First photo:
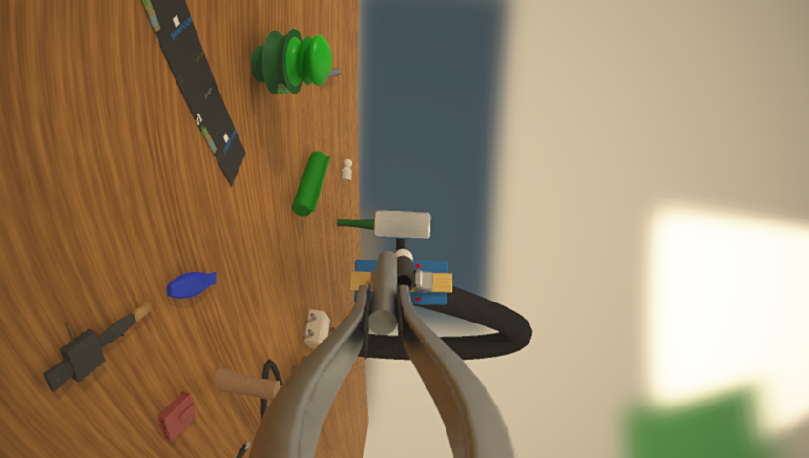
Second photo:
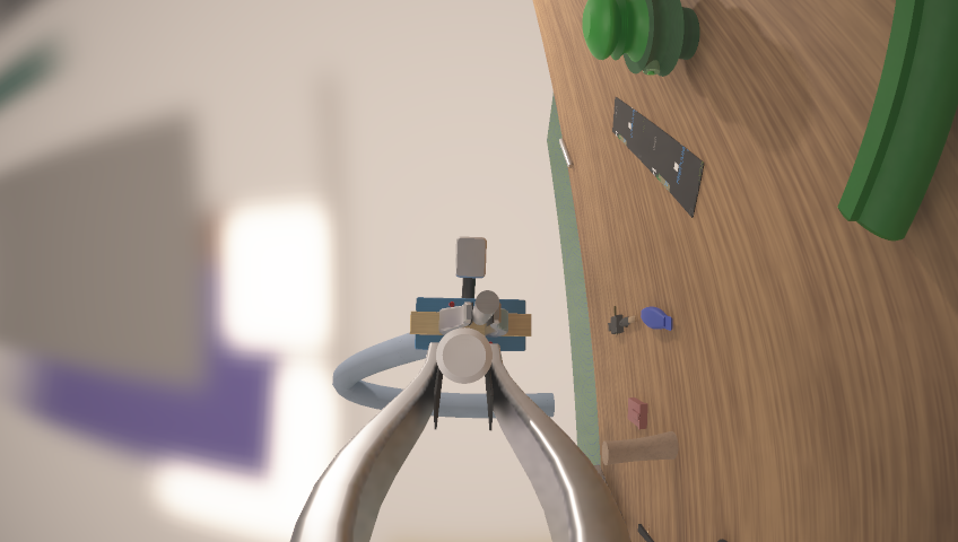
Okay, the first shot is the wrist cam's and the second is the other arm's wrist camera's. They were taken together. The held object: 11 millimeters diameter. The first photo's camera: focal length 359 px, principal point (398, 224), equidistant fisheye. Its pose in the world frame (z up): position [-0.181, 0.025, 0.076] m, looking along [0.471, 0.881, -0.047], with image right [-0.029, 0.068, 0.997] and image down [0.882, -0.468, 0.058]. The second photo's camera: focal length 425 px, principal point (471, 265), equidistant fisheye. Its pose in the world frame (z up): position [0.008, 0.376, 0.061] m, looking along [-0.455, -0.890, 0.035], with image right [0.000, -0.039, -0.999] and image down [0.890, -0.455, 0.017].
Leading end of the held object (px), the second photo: (487, 302)
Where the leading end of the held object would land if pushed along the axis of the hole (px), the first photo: (388, 245)
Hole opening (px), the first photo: (403, 282)
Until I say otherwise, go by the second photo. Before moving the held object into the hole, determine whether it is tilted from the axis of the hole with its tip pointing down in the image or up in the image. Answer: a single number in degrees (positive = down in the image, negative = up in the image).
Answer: 1
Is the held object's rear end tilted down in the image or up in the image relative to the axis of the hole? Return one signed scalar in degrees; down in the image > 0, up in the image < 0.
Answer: -1
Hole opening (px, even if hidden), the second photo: (464, 357)
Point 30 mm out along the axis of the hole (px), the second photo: (464, 358)
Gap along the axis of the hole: 27.2 mm
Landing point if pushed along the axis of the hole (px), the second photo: (491, 292)
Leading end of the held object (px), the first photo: (387, 259)
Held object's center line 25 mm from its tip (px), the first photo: (386, 275)
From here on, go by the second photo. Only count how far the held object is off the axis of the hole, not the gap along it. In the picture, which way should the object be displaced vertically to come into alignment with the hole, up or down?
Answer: Down
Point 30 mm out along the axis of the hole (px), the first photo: (404, 302)
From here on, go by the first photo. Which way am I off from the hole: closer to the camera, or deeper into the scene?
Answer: Closer to the camera.
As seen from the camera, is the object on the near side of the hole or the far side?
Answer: near
